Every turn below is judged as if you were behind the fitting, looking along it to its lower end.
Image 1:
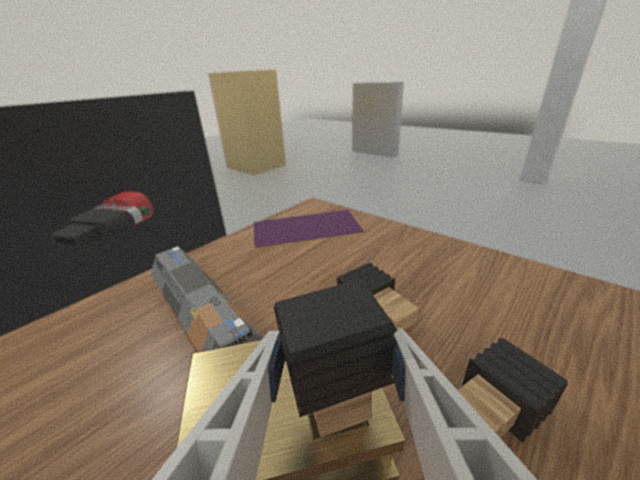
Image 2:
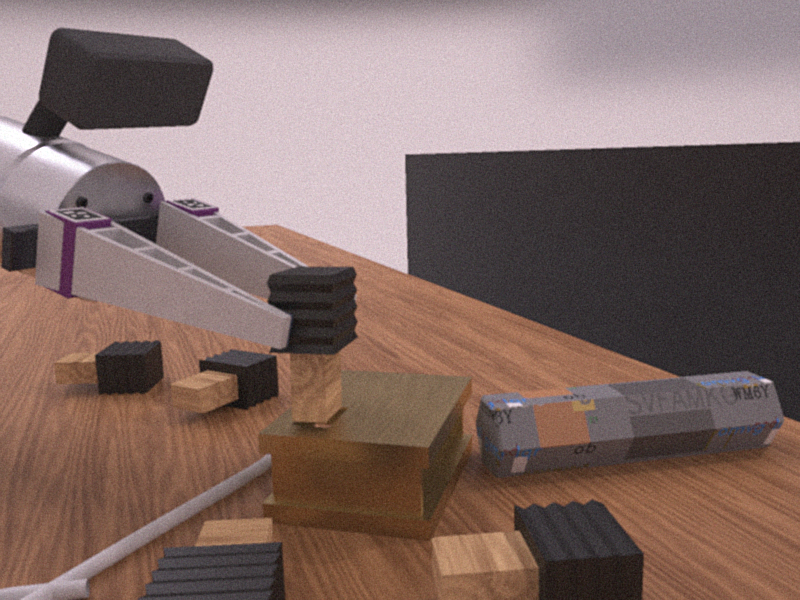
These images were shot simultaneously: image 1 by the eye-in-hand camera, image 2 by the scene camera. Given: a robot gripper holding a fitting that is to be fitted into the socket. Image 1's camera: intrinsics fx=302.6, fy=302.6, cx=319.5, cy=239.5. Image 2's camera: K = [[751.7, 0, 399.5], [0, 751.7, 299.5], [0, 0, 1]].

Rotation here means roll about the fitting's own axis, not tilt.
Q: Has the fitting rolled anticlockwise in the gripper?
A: Yes
